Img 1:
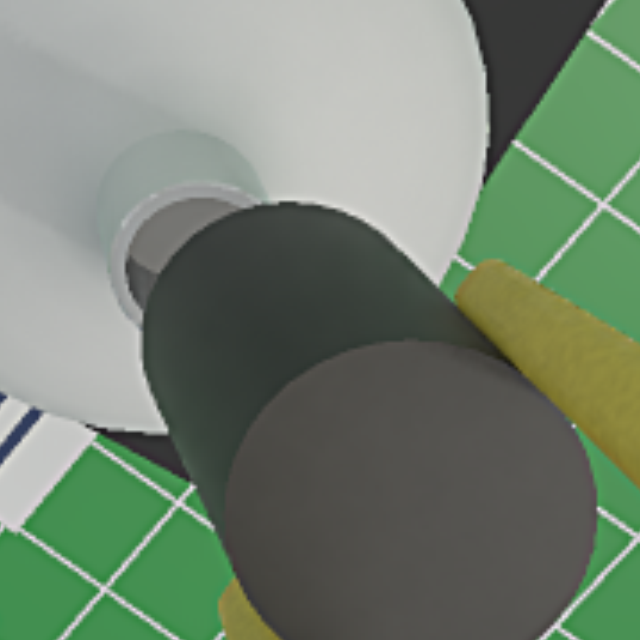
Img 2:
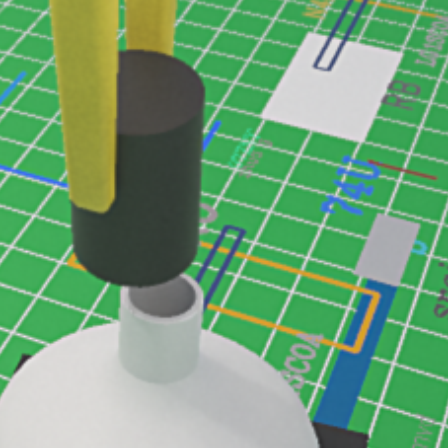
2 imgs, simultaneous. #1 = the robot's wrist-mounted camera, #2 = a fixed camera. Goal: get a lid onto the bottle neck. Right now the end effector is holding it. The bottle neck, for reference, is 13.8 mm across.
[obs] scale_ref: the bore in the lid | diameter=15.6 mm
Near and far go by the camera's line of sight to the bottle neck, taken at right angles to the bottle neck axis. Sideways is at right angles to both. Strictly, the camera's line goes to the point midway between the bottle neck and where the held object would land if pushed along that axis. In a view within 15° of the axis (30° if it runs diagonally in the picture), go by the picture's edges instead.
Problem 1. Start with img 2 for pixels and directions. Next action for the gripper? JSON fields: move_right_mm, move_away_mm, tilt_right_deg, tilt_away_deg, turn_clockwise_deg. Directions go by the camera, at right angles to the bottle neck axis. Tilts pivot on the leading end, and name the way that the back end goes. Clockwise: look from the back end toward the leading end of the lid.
{"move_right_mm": 4.9, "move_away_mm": 0.0, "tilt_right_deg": 2, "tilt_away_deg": 5, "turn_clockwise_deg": 0}
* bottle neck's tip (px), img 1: (200, 267)
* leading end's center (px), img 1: (285, 340)
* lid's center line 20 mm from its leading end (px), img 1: (357, 441)
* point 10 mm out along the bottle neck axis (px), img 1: (217, 316)
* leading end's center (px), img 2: (135, 242)
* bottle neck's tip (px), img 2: (162, 294)
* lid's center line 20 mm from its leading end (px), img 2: (135, 149)
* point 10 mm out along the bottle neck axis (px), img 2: (165, 247)
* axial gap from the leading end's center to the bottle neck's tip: 11 mm
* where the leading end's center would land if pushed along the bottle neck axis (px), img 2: (132, 292)
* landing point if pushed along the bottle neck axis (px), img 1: (263, 286)
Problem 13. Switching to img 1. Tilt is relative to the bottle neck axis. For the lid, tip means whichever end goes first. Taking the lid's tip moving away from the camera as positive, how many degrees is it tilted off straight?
3°
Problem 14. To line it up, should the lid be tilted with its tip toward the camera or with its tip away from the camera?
Tilt it 3° with its tip toward the camera.
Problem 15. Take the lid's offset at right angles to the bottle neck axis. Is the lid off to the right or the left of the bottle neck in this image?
The right
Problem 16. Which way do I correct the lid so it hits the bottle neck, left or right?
left
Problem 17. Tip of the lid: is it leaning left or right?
Left.
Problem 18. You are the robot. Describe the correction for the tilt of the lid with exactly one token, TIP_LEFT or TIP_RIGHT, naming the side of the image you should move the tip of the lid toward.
TIP_RIGHT
